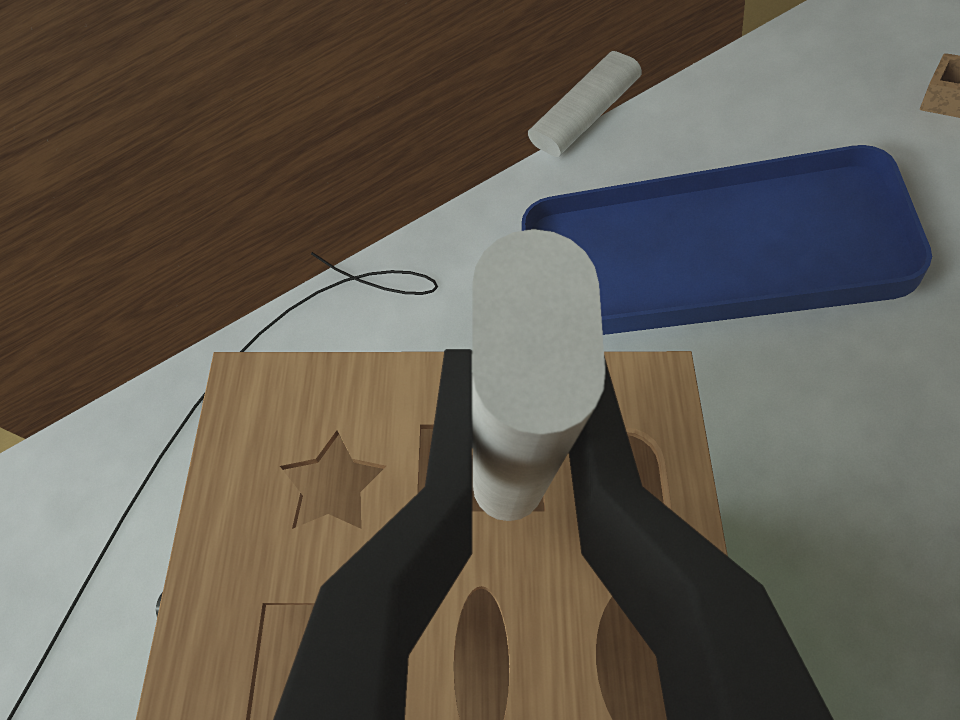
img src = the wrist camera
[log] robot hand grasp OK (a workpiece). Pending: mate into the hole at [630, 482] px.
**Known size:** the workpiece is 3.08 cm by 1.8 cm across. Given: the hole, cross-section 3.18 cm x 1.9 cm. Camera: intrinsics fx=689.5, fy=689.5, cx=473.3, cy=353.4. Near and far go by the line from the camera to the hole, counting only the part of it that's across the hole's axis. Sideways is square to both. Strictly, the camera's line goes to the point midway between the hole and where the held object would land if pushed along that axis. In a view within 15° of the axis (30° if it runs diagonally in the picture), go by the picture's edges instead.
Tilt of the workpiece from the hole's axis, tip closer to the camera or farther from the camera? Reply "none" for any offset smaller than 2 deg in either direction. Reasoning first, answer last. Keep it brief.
Tip at (507, 460)
50 mm back along its center line: (519, 406)
If it were straight, that would be at (517, 370)
The difference has a component of 31.3 px closer to the camera
At about 4.63 px/mm, that's 31.3 / 4.63 = 6.8 mm
Its tail end leans asin(6.8 / 50) = 8° that way, so its tip points farther from the camera
=> farther
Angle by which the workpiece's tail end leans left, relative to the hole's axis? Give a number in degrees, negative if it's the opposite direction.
-3
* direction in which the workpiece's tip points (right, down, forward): [0.00, 0.35, 0.94]
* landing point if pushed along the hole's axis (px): (505, 482)
